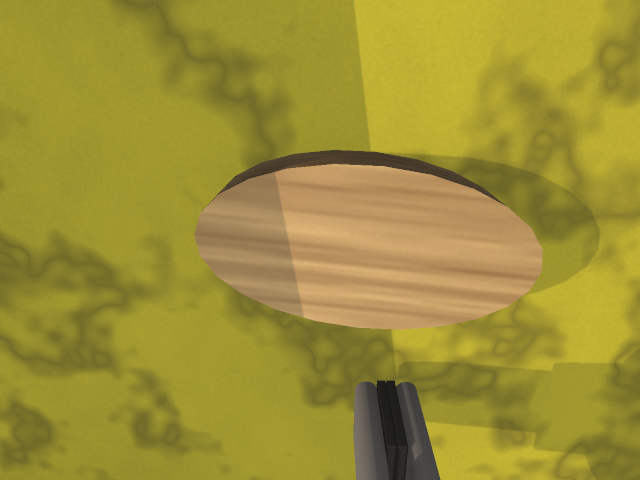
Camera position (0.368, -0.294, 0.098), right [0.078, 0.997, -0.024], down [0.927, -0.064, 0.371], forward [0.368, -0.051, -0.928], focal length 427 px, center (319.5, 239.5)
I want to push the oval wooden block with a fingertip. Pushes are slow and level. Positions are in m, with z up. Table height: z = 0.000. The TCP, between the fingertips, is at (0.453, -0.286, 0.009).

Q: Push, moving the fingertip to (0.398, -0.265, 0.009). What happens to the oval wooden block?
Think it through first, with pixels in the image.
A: The push goes from (383, 410) to (472, 207).
In the image, it goes mostly up.
The center of mass is at (366, 239).
The push's line passes right of the center of mass.
Pushing up, right of the center of mass, turns it counterclockwise.
Answer: It slides, and turns counterclockwise by about 50° (seen from above).
